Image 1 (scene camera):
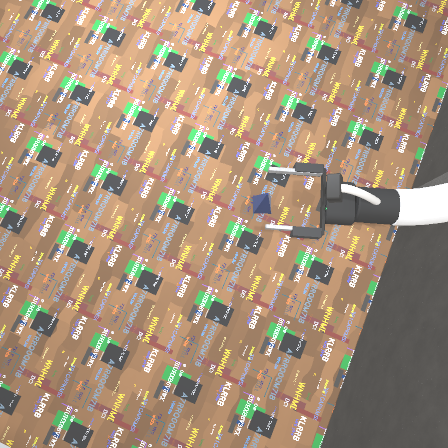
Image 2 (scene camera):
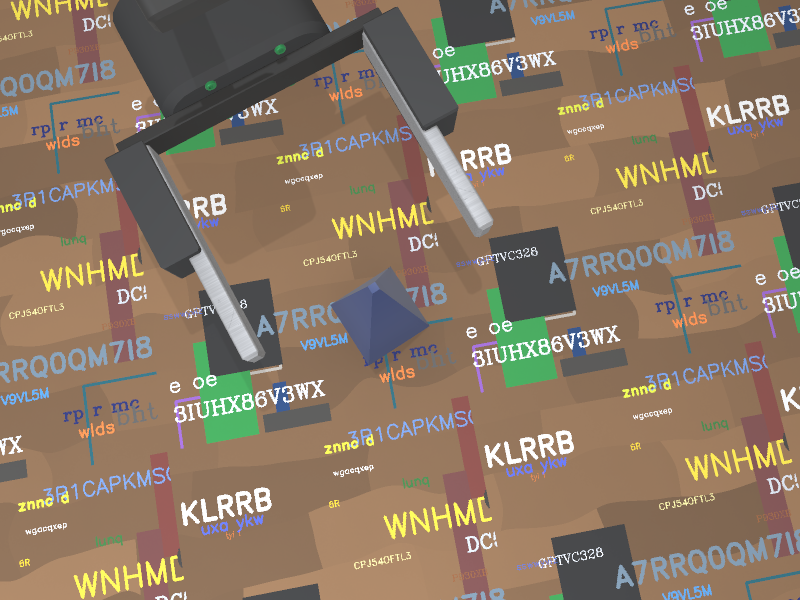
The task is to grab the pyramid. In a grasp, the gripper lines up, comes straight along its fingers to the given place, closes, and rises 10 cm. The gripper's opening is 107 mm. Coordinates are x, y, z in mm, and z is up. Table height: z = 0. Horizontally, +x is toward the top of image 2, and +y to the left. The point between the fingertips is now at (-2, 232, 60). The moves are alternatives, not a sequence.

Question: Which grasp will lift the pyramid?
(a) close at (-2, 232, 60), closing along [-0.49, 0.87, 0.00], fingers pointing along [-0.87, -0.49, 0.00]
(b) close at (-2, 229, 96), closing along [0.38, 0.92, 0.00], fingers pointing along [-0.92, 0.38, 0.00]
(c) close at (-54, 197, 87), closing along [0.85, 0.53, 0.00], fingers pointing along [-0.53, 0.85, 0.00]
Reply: (a)
